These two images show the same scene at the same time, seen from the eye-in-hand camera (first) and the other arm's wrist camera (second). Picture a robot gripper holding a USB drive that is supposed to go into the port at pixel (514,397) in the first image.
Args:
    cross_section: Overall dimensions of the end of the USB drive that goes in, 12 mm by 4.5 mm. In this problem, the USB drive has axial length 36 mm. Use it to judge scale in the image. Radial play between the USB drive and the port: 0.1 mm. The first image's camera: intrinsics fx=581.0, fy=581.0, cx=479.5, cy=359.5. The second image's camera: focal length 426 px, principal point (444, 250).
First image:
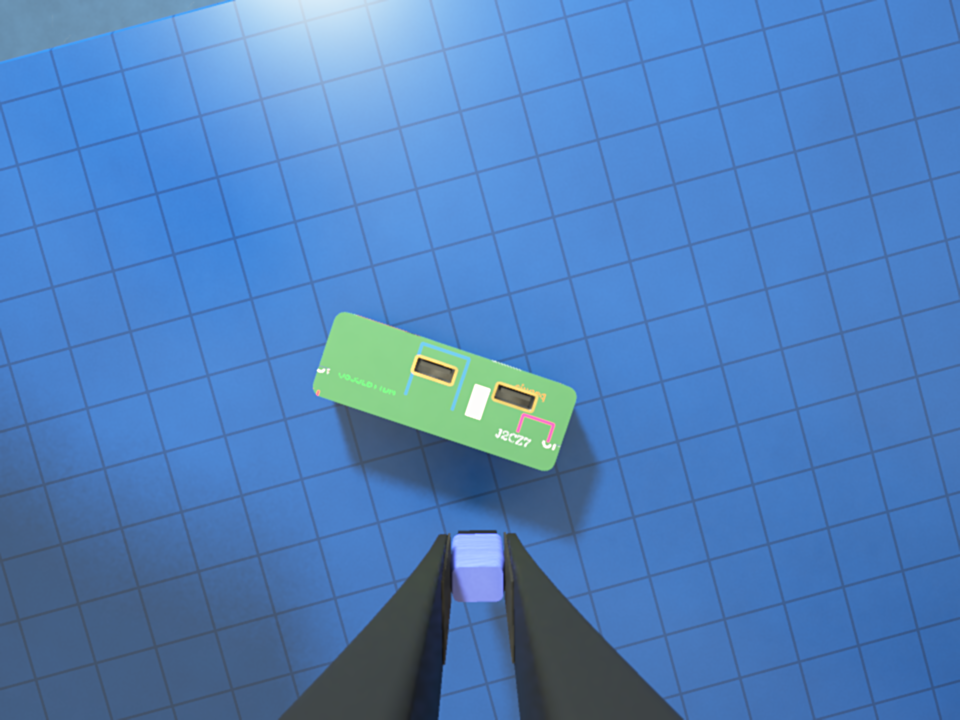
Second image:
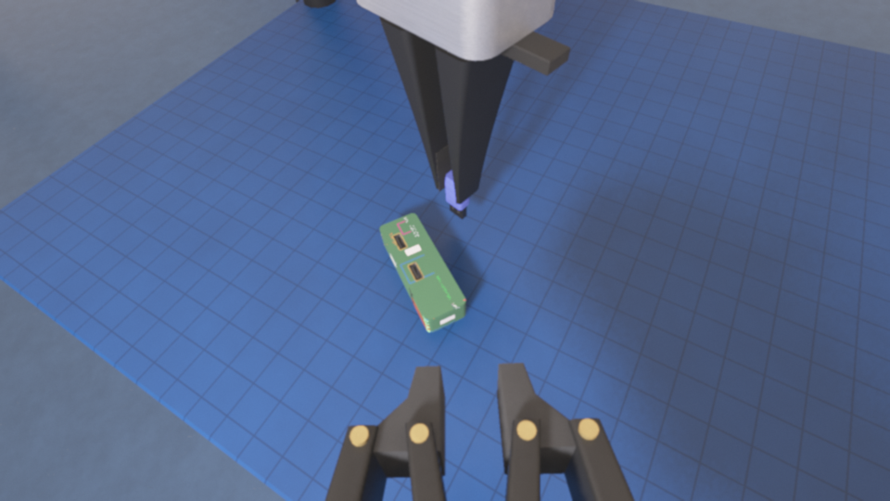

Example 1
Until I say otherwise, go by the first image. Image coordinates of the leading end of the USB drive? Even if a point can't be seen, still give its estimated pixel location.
(477, 537)

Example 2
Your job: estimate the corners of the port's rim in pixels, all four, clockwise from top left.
(498, 383), (536, 396), (531, 410), (493, 398)

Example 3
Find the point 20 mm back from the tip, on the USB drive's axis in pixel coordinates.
(477, 560)

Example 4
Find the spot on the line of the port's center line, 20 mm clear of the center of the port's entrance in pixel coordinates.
(519, 403)

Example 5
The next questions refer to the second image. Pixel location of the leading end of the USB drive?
(458, 213)

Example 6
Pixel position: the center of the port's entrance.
(399, 241)

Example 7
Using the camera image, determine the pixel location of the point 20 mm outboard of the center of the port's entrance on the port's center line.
(395, 223)

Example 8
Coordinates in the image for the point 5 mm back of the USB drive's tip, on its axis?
(458, 208)

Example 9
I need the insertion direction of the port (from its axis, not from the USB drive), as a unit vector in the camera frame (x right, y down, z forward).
[0.05, 0.56, 0.83]

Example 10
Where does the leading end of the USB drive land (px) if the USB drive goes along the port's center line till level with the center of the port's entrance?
(458, 213)

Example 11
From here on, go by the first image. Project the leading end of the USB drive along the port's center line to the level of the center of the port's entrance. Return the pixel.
(477, 536)

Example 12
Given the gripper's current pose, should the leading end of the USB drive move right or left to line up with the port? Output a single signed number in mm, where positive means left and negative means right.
-11.5

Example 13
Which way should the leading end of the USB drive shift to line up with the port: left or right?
Right

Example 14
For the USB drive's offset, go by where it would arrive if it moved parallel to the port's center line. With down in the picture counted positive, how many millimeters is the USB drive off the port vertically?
43.3 mm

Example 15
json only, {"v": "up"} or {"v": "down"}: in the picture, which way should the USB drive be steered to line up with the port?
{"v": "up"}

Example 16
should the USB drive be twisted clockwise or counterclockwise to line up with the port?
clockwise

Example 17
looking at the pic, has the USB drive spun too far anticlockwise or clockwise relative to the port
anticlockwise
